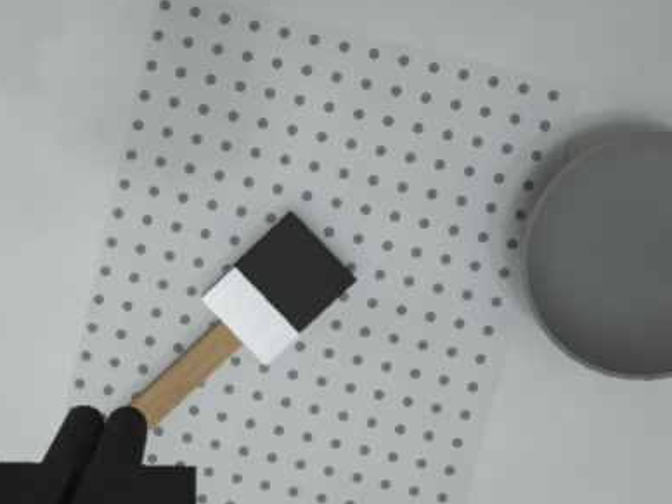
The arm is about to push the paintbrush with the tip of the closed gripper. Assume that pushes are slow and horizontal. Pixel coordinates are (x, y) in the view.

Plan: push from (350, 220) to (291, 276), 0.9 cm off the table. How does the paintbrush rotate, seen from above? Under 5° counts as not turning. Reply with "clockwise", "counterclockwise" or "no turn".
no turn
